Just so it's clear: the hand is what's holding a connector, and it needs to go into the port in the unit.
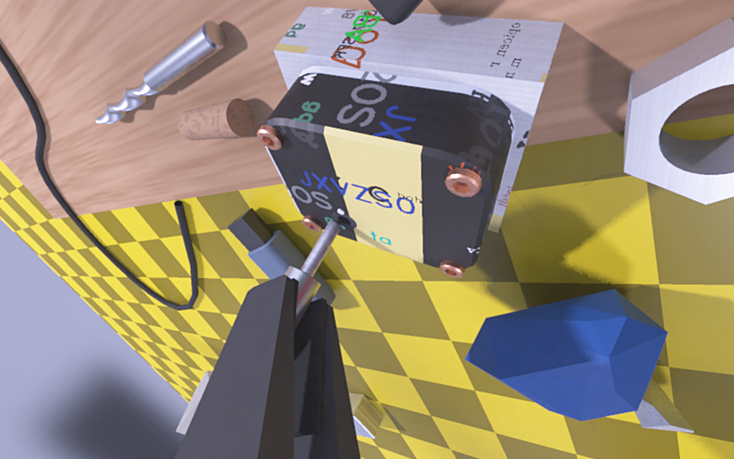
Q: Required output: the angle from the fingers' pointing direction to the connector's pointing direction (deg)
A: 36 degrees
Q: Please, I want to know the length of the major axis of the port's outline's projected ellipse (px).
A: 15 px
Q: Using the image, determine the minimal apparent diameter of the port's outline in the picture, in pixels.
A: 6 px
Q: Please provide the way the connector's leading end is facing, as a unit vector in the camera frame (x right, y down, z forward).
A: [0.49, -0.83, 0.26]
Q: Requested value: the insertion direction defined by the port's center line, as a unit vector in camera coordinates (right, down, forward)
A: [0.44, -0.81, 0.40]
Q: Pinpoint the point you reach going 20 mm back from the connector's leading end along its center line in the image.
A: [301, 281]
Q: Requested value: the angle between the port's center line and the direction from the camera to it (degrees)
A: 65 degrees
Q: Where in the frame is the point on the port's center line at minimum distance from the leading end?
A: [343, 223]
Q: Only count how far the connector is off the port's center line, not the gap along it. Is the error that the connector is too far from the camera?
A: Yes
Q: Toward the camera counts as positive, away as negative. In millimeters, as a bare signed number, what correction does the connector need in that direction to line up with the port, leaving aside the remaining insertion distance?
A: 2.0
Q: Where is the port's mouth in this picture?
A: [344, 220]
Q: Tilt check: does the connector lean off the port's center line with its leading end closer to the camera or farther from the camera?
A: Closer
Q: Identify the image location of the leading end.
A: [336, 222]
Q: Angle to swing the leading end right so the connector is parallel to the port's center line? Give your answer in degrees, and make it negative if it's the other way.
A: -2
